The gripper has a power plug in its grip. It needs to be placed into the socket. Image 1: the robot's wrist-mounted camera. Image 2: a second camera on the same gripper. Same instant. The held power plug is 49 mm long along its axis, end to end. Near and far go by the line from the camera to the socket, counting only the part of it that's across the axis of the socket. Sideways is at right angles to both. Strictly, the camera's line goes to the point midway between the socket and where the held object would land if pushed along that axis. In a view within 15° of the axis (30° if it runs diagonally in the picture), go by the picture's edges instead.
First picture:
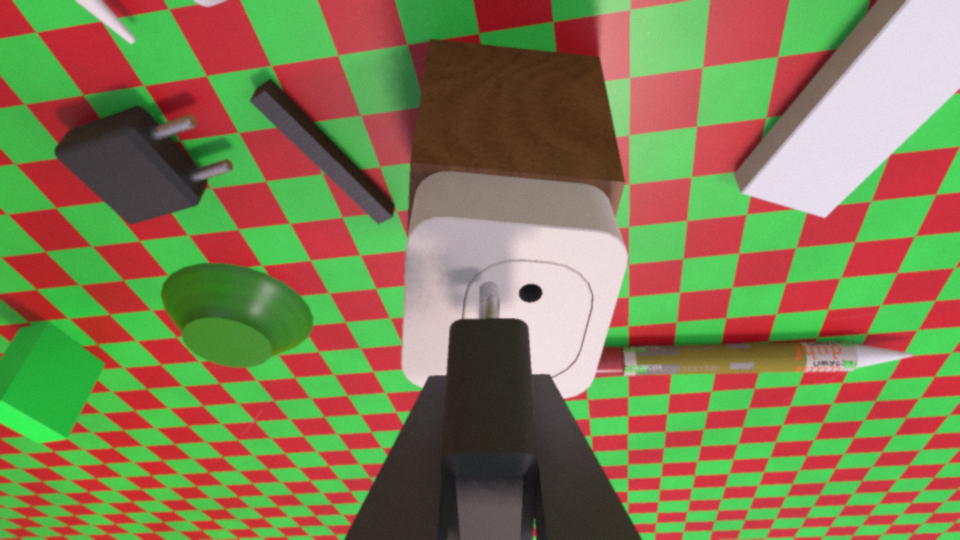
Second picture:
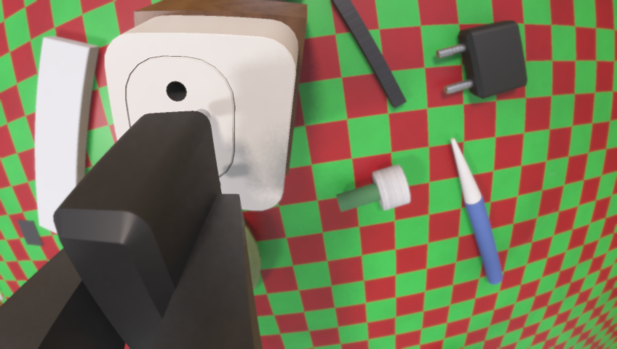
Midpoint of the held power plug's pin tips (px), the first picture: [489, 319]
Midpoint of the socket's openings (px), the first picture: [524, 325]
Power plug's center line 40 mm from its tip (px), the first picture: [490, 478]
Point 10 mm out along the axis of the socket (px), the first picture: [527, 354]
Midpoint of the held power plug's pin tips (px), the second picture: [208, 151]
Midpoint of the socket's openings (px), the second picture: [178, 125]
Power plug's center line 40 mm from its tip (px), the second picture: [152, 273]
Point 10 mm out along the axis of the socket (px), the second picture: [165, 145]
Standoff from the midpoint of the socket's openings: 4.3 mm
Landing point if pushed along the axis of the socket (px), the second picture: [212, 142]
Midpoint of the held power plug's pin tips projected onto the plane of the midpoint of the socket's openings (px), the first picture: [489, 307]
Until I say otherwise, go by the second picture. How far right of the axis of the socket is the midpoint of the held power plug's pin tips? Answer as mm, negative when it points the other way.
+9.9
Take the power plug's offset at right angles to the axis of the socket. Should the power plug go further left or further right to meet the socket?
left
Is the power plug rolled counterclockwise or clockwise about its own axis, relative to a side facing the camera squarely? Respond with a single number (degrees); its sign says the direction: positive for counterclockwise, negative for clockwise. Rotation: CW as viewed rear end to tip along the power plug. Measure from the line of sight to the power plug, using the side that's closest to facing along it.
+32
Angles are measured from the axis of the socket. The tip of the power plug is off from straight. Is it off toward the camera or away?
away
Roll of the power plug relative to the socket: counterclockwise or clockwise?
Counterclockwise
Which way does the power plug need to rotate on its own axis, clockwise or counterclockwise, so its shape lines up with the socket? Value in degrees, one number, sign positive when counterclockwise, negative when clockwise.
-7
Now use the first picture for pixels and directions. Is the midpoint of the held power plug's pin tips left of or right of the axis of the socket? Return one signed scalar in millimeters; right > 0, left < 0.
-8.0
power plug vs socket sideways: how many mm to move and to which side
8.0 mm, right
